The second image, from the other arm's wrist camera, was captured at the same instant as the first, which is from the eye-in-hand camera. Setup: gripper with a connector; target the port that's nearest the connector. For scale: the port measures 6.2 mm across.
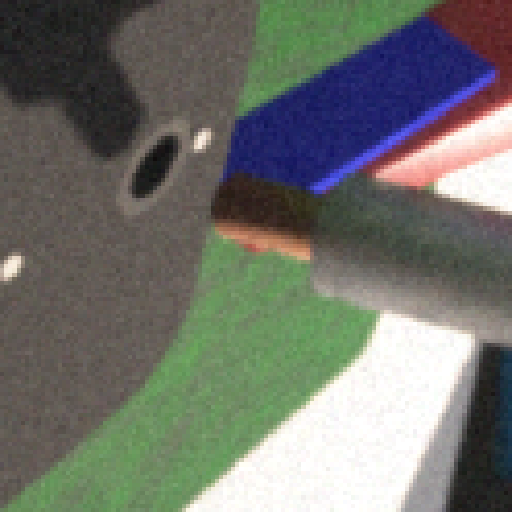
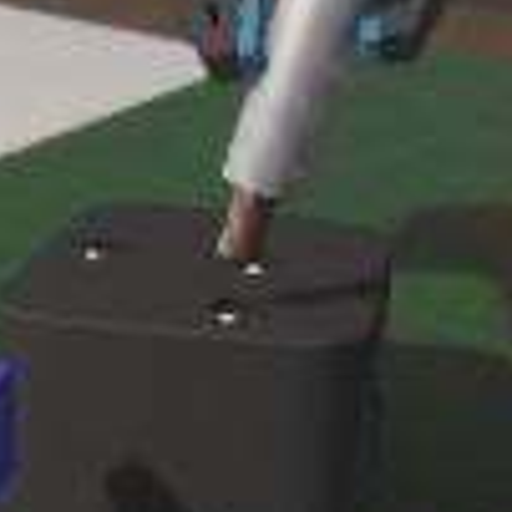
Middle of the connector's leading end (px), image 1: [222, 201]
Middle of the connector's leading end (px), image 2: [236, 258]
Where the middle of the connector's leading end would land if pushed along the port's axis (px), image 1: [158, 164]
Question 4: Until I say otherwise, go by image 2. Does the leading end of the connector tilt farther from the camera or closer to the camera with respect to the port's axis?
Farther
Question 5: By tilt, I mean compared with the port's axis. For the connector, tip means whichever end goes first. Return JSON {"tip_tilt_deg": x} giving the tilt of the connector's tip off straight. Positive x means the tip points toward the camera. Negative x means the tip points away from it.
{"tip_tilt_deg": -5.5}
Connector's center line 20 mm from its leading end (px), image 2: [283, 117]
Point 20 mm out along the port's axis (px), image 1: [353, 282]
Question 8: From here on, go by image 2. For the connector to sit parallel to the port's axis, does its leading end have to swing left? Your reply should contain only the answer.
No
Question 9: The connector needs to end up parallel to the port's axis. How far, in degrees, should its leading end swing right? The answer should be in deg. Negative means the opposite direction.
14.3
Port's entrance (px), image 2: [234, 306]
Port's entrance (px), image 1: [154, 166]
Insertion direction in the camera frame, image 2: [-0.08, 0.96, 0.26]
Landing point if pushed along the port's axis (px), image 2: [233, 307]
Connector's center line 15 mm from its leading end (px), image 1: [384, 245]
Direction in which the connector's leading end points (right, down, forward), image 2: [-0.32, 0.89, 0.32]
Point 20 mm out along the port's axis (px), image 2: [243, 157]
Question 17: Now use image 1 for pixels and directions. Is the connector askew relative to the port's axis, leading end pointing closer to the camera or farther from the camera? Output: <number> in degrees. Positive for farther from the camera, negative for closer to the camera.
7.7
